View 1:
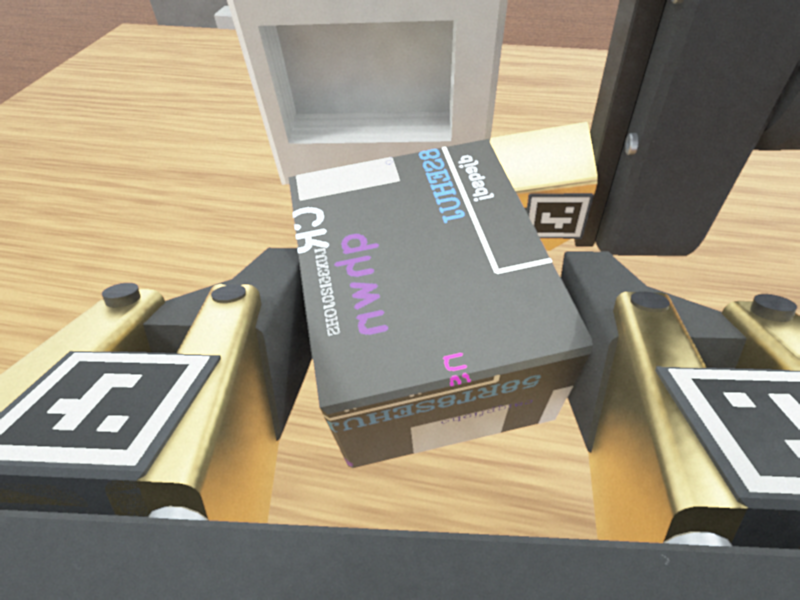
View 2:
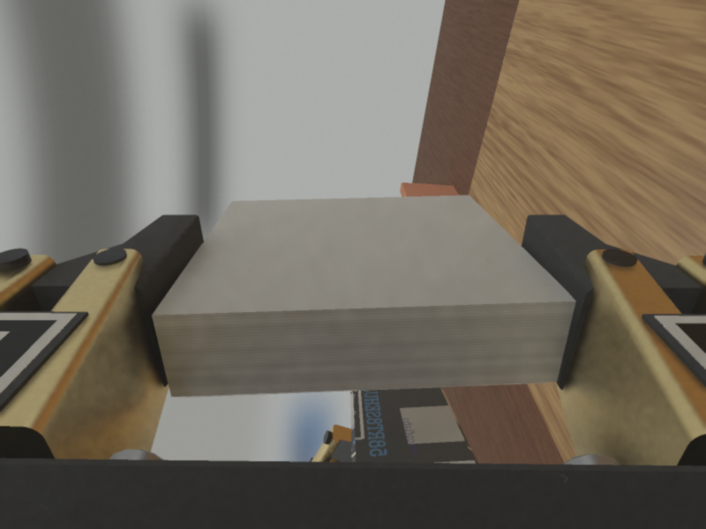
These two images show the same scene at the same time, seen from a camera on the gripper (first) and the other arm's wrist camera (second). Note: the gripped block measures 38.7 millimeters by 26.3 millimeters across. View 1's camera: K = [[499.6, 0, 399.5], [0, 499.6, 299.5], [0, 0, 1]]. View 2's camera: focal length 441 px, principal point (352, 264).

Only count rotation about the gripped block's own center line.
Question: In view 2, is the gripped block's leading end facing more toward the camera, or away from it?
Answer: Toward

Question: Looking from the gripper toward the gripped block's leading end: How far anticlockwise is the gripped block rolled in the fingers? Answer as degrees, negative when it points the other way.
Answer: 1

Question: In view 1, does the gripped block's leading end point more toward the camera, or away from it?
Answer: Away

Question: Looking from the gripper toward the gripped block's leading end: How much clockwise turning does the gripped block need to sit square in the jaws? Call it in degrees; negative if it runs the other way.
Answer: 1
